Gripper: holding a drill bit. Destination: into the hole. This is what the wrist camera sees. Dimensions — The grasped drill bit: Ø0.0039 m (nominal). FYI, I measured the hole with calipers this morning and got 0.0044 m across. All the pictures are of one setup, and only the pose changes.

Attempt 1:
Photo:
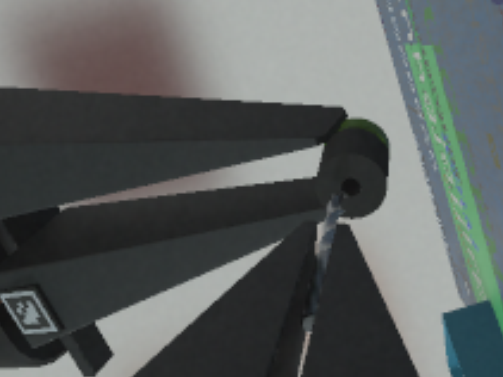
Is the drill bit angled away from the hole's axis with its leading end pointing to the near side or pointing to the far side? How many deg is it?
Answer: 4° to the far side
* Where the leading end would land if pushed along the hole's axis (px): x=339, y=192
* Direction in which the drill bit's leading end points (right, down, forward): [0.07, -0.39, 0.92]

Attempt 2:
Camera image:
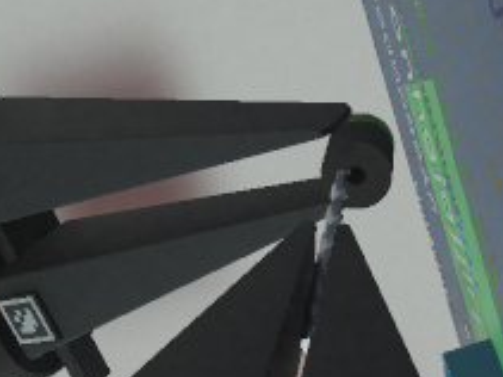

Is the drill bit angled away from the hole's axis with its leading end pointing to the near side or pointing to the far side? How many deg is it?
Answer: 10° to the near side
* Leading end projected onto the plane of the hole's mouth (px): x=344, y=169
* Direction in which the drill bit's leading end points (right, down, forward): [0.09, -0.54, 0.83]

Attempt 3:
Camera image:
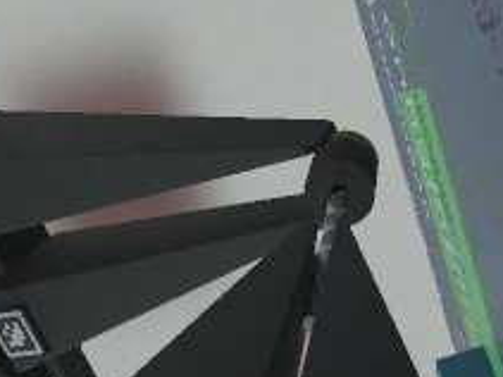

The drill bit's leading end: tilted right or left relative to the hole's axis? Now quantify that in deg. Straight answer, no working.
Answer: 0°

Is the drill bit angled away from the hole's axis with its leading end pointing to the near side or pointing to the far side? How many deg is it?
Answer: 0°
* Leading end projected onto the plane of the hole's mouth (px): x=339, y=194
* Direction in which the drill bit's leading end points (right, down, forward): [0.07, -0.39, 0.92]

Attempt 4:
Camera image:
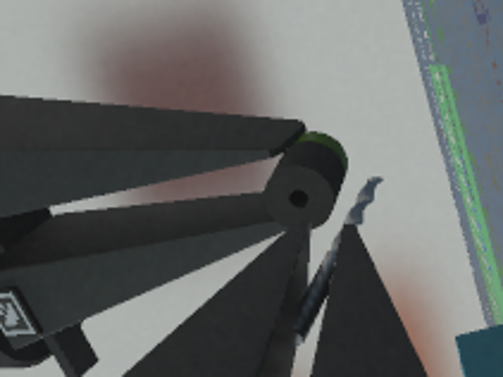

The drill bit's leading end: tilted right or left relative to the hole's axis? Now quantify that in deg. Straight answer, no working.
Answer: 5° right

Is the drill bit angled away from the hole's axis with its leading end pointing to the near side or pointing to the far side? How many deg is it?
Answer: 7° to the near side
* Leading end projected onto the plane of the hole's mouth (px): x=375, y=179
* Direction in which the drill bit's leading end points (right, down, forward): [0.26, -0.50, 0.83]

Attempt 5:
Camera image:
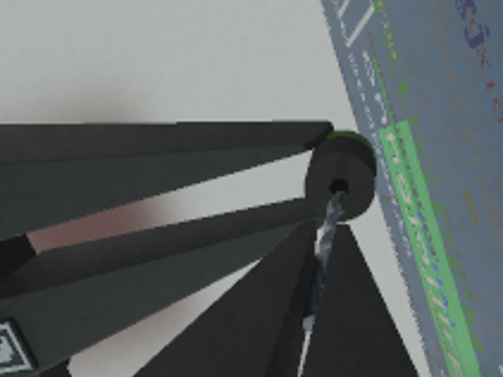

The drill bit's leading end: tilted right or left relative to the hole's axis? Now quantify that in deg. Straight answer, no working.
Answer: 1° right

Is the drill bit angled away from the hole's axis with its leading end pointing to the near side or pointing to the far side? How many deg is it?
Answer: 4° to the near side
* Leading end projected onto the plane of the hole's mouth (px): x=339, y=194
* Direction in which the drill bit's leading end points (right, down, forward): [0.07, -0.39, 0.92]

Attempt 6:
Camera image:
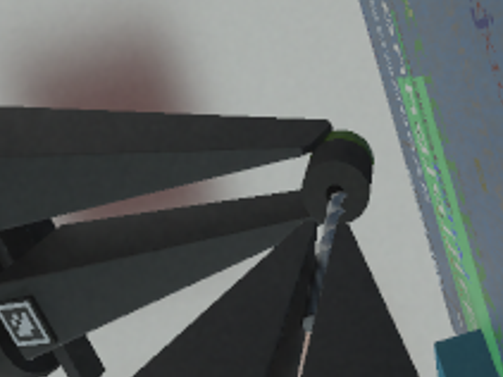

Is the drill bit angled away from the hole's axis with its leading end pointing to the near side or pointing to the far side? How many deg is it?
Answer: 1° to the far side
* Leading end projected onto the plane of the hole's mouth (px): x=341, y=182
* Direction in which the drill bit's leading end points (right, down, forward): [0.07, -0.39, 0.92]

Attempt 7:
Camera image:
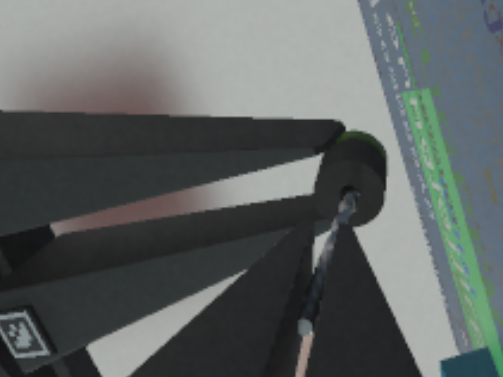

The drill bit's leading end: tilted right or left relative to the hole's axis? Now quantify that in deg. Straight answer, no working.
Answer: 4° right

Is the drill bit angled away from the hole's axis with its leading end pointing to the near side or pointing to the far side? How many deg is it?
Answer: 2° to the near side
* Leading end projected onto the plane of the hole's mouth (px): x=354, y=192
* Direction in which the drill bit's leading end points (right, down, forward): [0.15, -0.41, 0.90]

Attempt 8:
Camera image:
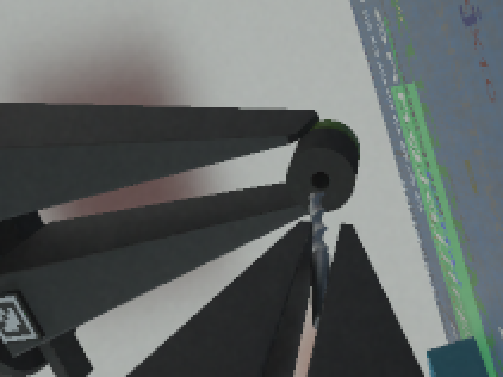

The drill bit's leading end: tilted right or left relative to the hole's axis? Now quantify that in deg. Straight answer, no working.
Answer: 7° left

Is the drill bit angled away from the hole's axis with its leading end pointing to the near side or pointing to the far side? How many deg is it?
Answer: 2° to the far side
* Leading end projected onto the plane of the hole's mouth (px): x=320, y=180
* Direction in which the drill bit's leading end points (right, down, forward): [-0.05, -0.39, 0.92]
